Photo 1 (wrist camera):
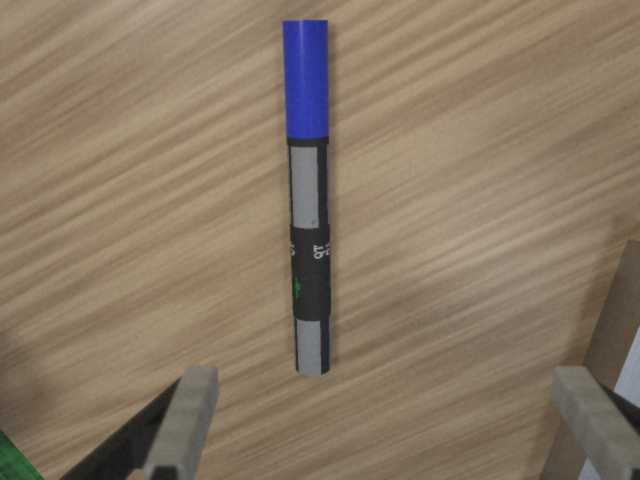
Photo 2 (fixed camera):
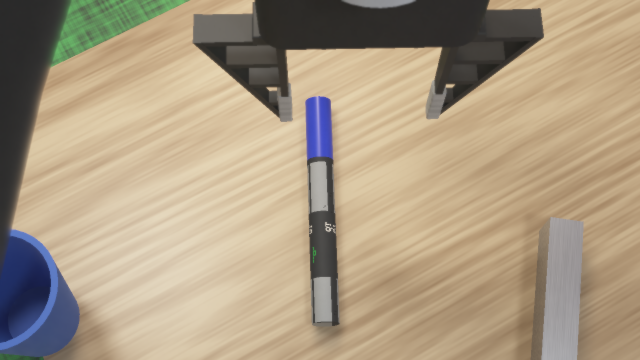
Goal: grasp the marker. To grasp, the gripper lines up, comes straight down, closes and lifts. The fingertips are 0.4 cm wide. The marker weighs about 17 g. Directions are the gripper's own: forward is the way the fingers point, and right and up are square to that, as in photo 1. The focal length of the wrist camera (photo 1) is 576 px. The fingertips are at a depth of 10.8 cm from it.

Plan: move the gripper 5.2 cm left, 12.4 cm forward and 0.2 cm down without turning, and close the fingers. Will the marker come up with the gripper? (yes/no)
no

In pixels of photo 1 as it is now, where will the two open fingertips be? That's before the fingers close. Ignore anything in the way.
(142, 205) and (300, 205)

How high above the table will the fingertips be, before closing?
0.9 cm

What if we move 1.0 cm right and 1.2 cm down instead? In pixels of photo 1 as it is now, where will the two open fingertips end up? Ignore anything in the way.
(273, 435) and (593, 436)

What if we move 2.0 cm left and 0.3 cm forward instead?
(118, 372) and (441, 373)
